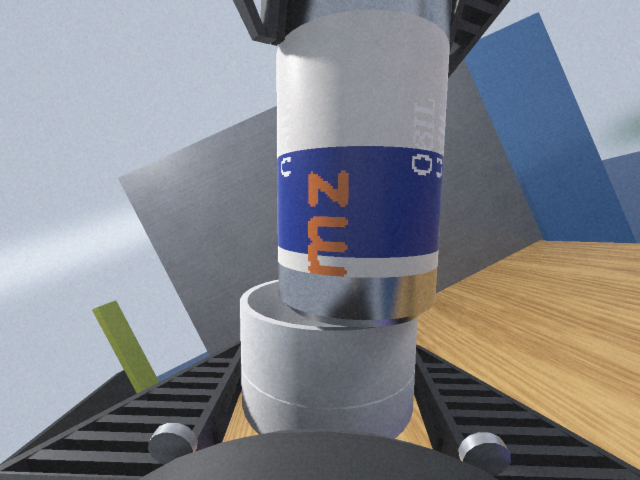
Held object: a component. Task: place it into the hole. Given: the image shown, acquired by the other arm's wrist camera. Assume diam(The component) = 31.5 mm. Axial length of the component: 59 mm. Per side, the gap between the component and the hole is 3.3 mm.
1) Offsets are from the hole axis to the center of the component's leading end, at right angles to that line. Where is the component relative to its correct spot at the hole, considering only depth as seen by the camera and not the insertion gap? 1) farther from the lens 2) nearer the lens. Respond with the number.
2

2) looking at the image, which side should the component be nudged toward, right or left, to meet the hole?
left

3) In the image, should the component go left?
Yes
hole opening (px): [328, 295]
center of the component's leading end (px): [354, 301]
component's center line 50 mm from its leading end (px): [360, 46]
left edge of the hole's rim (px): [251, 293]
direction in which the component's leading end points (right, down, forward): [-0.01, 0.99, 0.12]
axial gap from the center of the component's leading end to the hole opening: 2 mm
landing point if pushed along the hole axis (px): [354, 309]
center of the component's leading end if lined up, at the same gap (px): [328, 288]
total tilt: 0°
